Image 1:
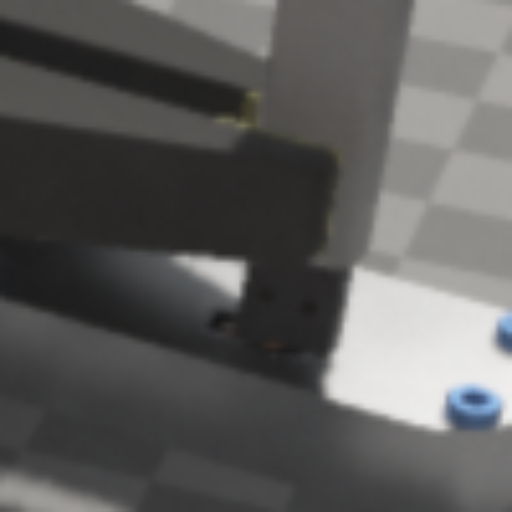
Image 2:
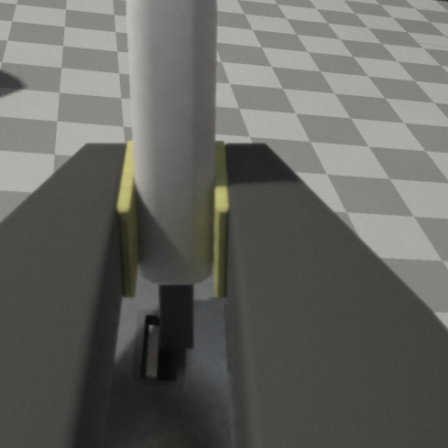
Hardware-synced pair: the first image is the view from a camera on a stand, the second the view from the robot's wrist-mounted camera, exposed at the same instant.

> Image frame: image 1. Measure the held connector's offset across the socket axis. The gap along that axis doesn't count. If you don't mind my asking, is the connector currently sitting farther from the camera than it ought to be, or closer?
closer
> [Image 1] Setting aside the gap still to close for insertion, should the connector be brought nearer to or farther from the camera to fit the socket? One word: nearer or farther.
farther
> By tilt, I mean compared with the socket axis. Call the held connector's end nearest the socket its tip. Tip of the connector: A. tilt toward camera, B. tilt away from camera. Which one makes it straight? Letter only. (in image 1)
B
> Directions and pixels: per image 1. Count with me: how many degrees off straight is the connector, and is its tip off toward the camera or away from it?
9 degrees, toward the camera.
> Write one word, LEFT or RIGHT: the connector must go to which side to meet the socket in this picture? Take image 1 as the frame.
LEFT
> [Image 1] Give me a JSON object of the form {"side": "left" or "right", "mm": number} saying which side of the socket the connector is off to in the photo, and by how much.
{"side": "right", "mm": 3.4}
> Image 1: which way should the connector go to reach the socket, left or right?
left
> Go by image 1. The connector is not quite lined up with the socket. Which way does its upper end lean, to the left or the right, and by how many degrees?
To the right, 2°
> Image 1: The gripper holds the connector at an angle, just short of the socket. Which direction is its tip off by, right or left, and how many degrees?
Left, 2 degrees
